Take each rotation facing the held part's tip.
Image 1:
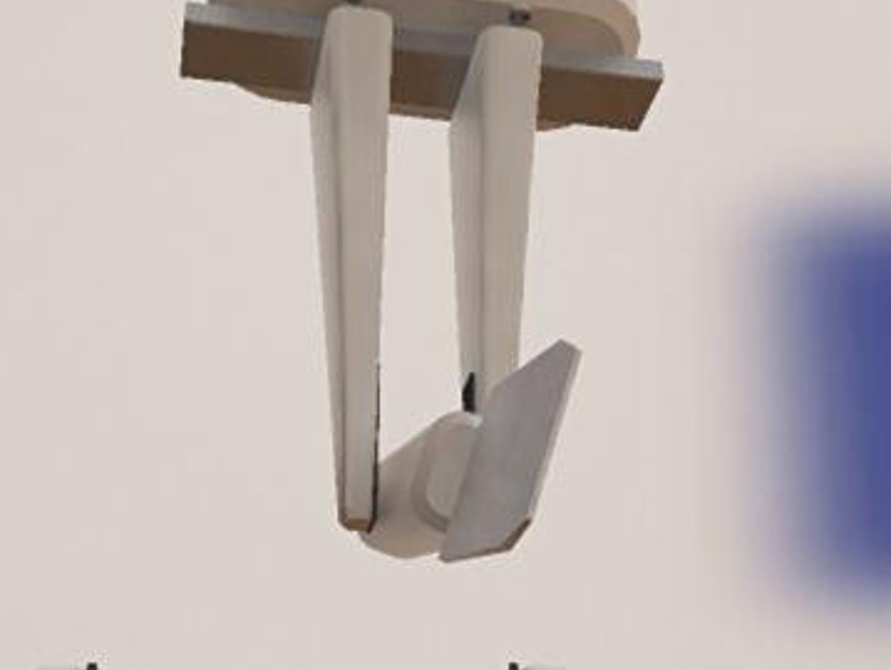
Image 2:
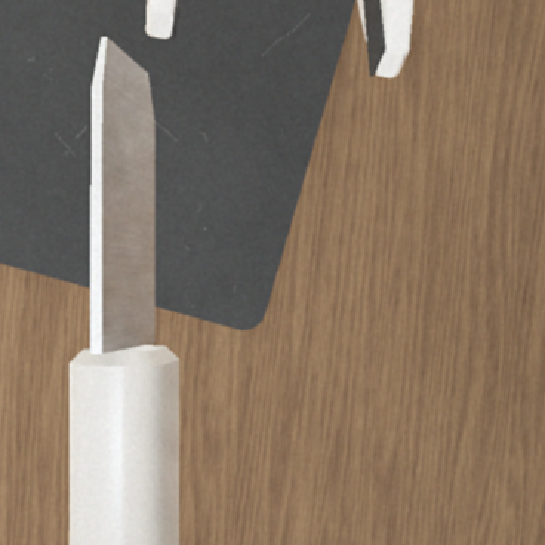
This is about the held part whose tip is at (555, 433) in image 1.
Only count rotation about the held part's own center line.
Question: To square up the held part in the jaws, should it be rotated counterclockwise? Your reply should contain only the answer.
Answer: Yes

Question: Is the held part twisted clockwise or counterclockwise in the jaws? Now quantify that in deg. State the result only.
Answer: Clockwise, 15.2°
